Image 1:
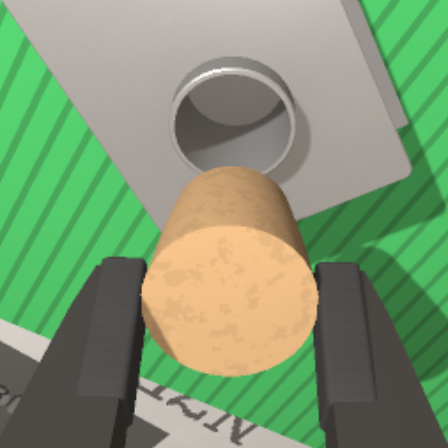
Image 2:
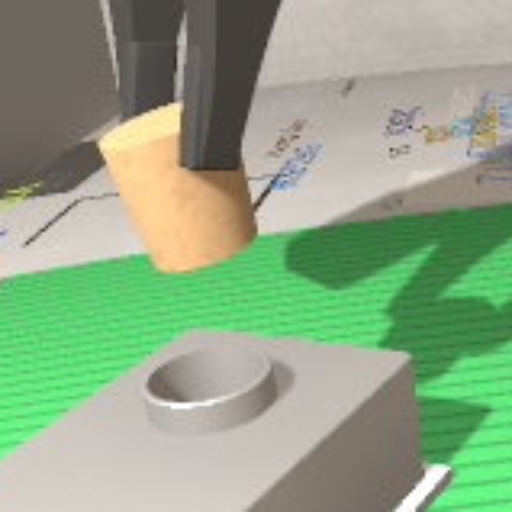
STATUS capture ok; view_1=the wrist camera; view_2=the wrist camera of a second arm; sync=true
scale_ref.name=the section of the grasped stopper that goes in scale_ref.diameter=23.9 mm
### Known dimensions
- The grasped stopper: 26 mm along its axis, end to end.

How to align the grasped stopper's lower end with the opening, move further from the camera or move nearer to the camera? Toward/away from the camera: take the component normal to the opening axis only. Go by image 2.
Nearer
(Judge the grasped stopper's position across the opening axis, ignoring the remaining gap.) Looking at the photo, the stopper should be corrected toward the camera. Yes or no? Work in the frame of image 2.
Yes
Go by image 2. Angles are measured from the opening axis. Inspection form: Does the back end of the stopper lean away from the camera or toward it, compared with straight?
The back end leans 3° toward the camera.
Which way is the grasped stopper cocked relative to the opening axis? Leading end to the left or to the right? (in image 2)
Right
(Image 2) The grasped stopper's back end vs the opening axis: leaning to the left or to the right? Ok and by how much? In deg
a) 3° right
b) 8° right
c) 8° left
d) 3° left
c
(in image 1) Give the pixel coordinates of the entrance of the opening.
(232,129)
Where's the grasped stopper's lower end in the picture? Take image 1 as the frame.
(232,220)
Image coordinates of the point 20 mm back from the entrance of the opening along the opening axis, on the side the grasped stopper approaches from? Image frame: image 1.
(230,178)
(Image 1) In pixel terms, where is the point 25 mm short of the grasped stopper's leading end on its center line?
(229,299)
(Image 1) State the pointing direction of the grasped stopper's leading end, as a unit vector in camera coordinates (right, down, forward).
[0.00, -0.37, 0.93]
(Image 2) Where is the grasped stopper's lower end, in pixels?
(205,245)
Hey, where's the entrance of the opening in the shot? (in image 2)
(205,373)
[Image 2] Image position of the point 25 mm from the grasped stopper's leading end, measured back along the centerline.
(164,128)
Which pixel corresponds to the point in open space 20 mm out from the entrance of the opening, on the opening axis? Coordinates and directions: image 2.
(186,281)
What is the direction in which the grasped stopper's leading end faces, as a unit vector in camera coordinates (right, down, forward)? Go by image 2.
[0.26, 0.80, 0.54]
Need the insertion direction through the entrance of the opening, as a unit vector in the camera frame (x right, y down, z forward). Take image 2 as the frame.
[0.14, 0.86, 0.50]
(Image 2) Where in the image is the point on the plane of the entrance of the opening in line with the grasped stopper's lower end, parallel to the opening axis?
(229,363)
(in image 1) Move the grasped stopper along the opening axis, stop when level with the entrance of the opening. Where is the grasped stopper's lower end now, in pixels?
(235,152)
